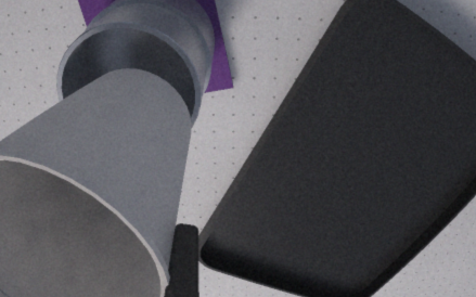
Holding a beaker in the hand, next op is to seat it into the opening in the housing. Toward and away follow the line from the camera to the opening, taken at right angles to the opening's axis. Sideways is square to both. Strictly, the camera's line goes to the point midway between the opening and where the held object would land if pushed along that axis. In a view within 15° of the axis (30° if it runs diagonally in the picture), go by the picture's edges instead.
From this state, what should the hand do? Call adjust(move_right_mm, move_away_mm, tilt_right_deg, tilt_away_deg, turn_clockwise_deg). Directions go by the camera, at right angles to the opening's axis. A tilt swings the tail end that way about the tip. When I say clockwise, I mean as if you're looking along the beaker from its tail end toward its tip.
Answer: adjust(-8.0, -7.0, 6, -2, 0)

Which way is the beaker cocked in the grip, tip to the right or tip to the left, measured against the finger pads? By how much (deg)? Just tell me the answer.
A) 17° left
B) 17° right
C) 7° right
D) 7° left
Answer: C
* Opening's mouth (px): (126, 94)
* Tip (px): (135, 122)
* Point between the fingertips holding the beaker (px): (64, 218)
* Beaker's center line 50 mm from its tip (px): (82, 203)
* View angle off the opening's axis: 29°
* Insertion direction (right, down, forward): [0.03, -0.60, 0.80]
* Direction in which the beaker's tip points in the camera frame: [0.14, -0.57, 0.81]
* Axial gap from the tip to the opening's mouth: 4.5 mm
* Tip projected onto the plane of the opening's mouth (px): (137, 117)
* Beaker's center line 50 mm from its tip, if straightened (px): (100, 208)
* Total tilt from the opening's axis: 7°
